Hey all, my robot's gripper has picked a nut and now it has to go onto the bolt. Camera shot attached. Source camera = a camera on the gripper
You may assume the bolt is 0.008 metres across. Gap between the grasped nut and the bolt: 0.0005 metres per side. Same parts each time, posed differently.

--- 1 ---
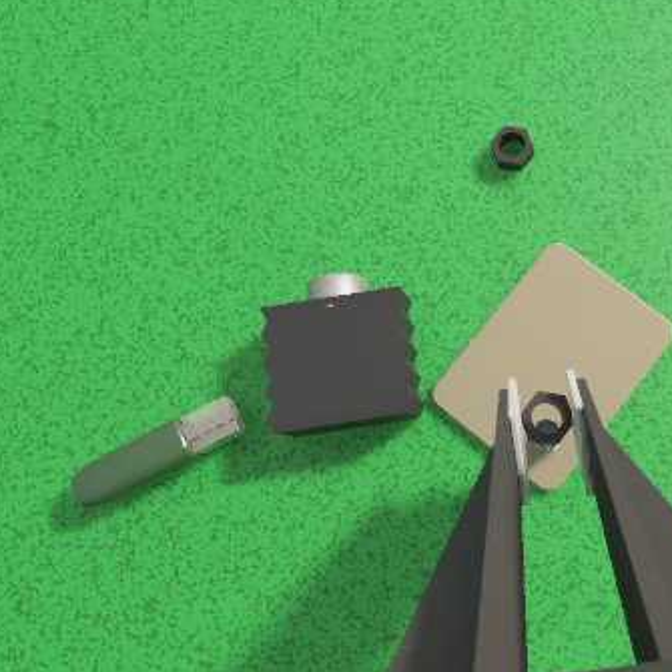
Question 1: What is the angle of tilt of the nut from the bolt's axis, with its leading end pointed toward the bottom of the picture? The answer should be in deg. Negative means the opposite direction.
1.3
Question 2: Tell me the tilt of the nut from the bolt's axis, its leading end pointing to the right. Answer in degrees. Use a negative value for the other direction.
-8.2
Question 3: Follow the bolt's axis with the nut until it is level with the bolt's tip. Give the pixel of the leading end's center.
(545, 420)

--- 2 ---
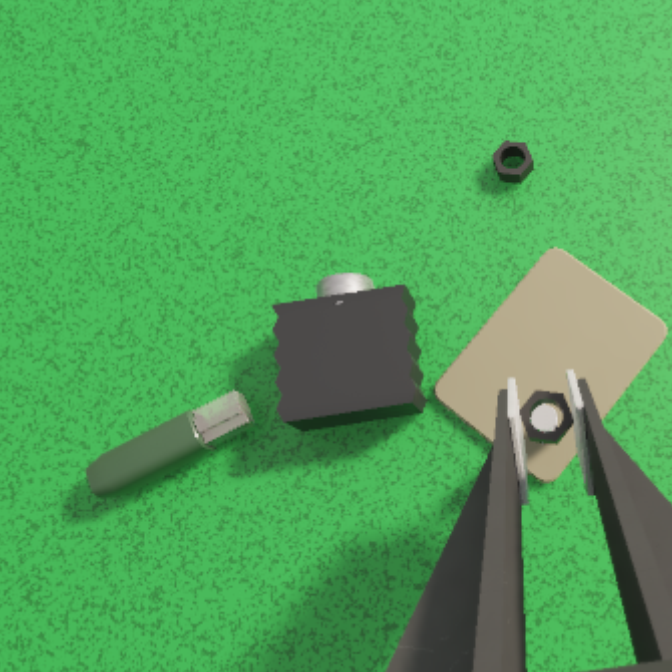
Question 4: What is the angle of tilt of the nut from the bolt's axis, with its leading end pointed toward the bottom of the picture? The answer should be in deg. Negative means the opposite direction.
-0.1
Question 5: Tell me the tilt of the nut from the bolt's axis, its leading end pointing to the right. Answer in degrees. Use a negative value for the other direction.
1.1
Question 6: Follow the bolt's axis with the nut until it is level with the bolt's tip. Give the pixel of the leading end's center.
(547, 425)

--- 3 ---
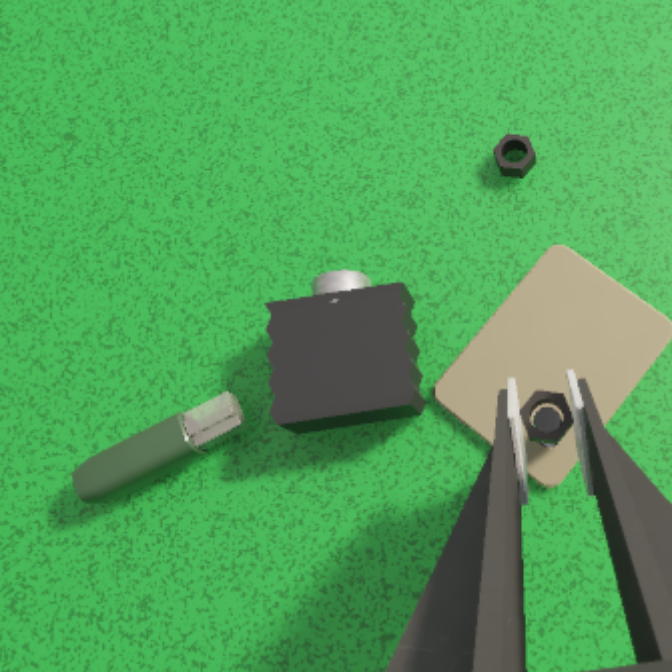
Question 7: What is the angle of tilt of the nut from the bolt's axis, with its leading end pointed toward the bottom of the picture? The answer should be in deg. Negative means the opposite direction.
0.0
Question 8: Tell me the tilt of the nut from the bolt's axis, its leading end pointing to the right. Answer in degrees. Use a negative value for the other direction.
0.0
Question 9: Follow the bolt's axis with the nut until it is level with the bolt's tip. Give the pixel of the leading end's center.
(547, 420)

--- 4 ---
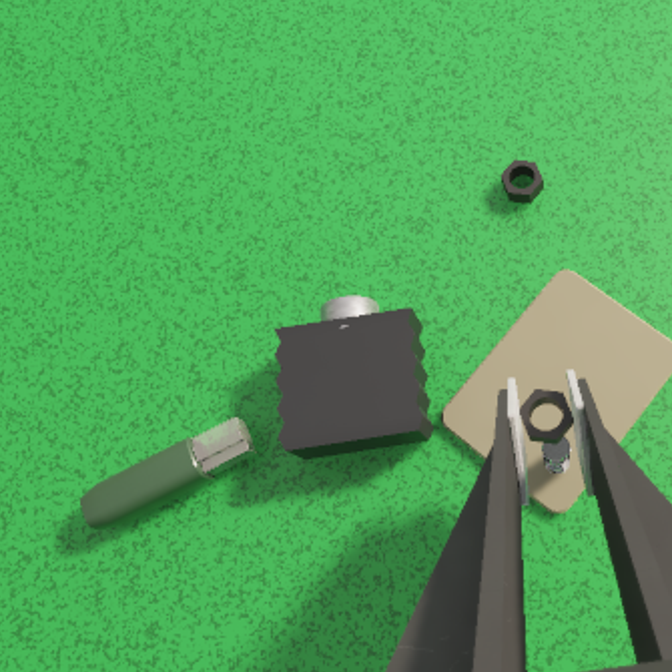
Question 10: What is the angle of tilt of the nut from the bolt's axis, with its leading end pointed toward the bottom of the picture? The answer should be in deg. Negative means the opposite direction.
2.4
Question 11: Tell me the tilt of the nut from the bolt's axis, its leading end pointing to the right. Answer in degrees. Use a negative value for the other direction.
1.6
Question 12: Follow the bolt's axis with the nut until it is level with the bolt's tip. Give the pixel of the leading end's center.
(547, 422)

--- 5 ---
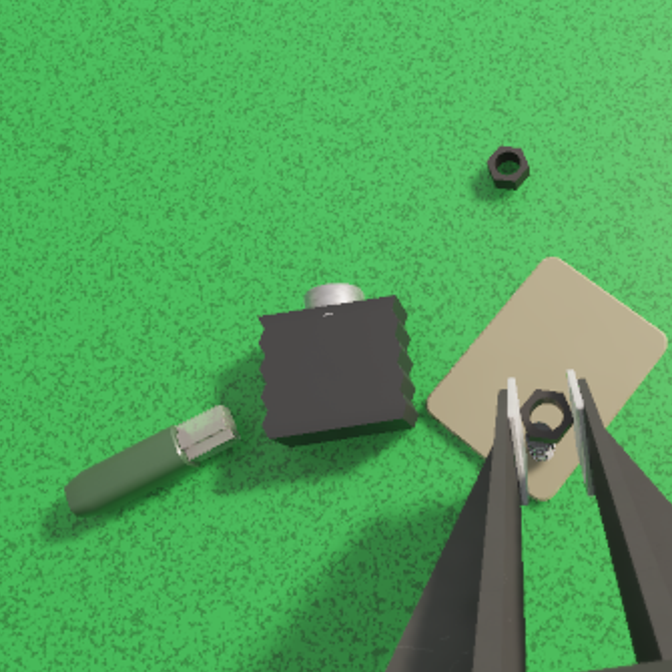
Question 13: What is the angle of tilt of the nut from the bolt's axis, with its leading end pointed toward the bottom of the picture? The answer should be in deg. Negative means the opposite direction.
2.9
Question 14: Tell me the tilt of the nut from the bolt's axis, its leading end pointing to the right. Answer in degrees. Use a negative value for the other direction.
0.0
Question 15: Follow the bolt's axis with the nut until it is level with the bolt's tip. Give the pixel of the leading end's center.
(547, 421)

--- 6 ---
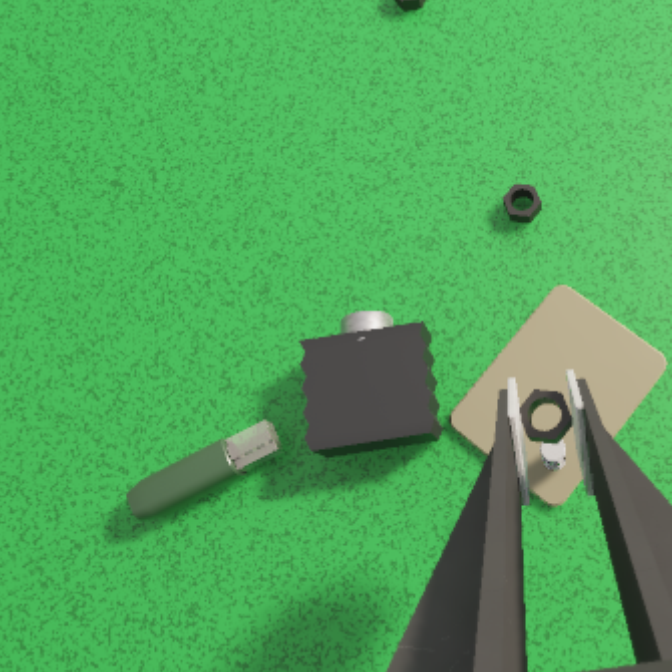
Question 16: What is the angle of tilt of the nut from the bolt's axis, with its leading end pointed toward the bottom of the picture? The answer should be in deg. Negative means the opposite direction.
2.8
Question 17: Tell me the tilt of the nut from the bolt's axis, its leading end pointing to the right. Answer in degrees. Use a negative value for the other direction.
6.0
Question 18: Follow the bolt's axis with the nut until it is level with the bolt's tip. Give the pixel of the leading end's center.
(550, 436)

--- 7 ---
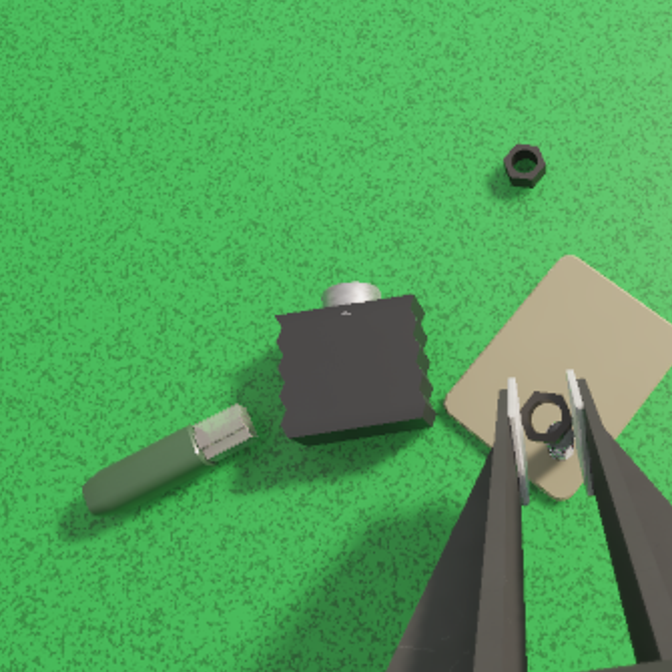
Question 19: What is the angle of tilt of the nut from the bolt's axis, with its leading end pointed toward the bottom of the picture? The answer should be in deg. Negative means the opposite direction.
-3.5
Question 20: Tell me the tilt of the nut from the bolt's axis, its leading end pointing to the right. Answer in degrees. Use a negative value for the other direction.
5.4
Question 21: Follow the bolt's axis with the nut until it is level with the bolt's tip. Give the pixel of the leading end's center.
(547, 420)

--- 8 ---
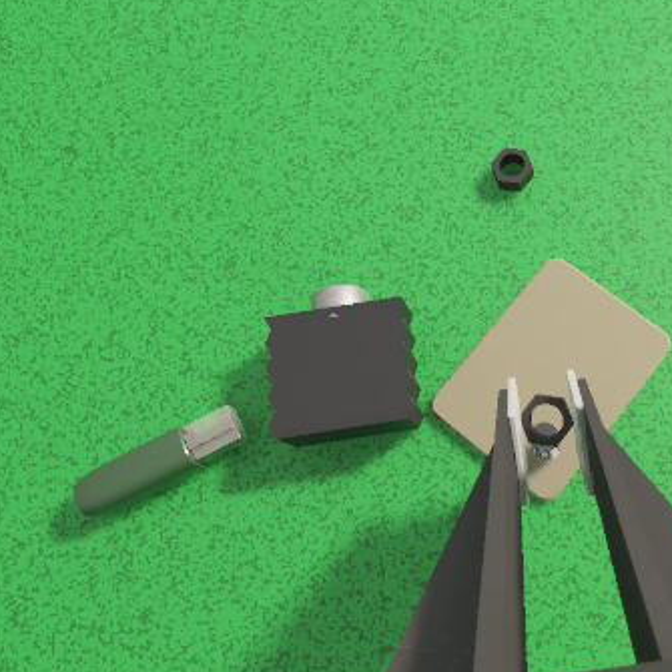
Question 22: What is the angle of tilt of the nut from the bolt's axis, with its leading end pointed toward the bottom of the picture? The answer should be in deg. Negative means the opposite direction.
-15.1
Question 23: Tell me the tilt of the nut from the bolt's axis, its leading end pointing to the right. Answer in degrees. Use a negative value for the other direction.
2.6
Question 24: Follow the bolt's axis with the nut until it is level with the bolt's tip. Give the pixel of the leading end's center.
(548, 421)
